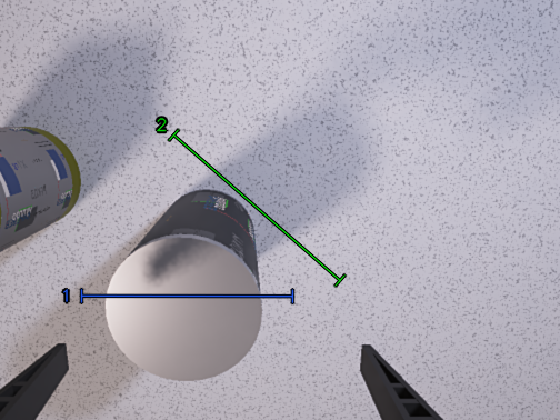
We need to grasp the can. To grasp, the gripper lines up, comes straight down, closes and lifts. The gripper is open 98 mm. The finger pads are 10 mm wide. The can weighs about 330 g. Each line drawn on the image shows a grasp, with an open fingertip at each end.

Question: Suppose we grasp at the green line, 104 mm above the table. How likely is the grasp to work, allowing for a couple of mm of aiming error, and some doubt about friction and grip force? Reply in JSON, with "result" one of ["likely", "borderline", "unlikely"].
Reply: {"result": "unlikely"}
